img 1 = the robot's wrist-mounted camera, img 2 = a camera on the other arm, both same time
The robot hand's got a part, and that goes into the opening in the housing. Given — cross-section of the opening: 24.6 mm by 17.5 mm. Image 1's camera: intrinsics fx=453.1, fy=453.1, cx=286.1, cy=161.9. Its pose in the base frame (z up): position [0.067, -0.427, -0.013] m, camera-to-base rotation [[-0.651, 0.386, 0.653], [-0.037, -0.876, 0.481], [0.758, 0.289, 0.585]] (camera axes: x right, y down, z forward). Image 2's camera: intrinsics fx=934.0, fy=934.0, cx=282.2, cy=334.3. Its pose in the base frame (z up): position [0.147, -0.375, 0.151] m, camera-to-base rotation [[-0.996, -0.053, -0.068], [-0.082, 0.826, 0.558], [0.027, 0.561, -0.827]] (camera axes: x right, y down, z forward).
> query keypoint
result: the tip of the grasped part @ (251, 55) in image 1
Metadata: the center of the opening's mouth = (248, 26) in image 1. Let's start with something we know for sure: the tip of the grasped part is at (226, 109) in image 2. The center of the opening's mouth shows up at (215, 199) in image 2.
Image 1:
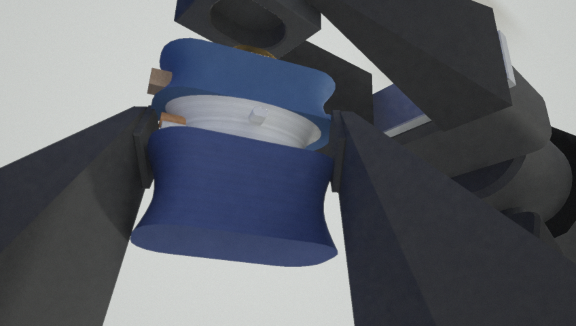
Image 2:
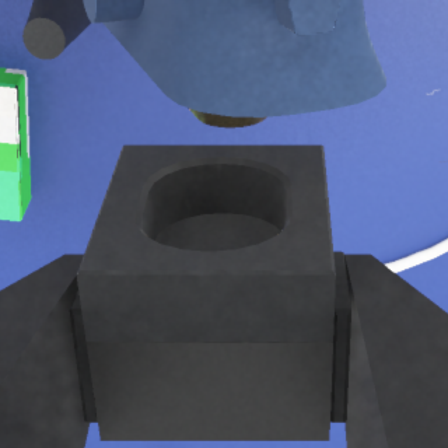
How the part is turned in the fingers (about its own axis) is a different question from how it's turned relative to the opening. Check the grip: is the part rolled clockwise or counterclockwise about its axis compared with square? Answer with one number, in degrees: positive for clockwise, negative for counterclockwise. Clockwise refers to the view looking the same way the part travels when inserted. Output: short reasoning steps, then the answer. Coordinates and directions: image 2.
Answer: Across its tip, its midline runs from (193, 114) to (259, 105)
Square in the fingers, that would run from (198, 117) to (253, 101)
So it's rolled about 19° clockwise
=> 19

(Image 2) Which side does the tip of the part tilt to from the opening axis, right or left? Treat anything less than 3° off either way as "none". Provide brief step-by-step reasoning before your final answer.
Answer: Tip at (226, 109)
10 mm back along its center line: (223, 21)
If it were straight, that would be at (223, 21)
The difference has a component of 0.0 px left
At about 9.14 px/mm, that's 0.0 / 9.14 = 0.0 mm
Its back end leans asin(0.0 / 10) = 0° that way
=> none

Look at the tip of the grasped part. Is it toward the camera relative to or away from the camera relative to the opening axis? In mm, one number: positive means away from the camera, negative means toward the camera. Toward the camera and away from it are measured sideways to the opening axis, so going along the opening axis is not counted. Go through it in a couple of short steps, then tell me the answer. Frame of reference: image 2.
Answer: Image 2: tip at (226, 109), opening at (215, 199)
Image 1: tip at (251, 55), opening at (248, 26)
Let g be the gap along the axis, d the offset away from image 2's camera, and s the offset to the right in image 2
s ≈ 1.7 mm
In image 2 it looks 10.3 mm out along the axis: 0.9 g + 0.44 d = 10.3
In image 1 it looks 1.5 mm across the axis (right is positive): -0.86 d + 0.52 s = 1.5
Solving: g = 11.8 mm, d = -0.7 mm
=> -0.7

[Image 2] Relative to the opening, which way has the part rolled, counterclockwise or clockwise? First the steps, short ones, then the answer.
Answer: Across its tip, its midline runs from (193, 114) to (259, 105)
Matched to the opening, that would run from (191, 109) to (261, 109)
So it's rolled about 22° counterclockwise
=> counterclockwise
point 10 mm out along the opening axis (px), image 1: (246, 52)
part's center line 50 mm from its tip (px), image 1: (238, 219)
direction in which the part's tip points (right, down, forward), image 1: [0.03, -0.90, 0.43]
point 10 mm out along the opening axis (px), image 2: (212, 122)
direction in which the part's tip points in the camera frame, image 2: [0.00, 0.84, 0.55]
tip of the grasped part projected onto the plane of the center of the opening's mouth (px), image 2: (229, 202)
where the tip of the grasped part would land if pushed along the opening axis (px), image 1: (253, 24)

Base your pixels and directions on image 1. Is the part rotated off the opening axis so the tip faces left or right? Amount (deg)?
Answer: right, 1°

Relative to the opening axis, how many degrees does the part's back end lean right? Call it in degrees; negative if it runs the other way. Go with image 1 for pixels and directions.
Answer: -1
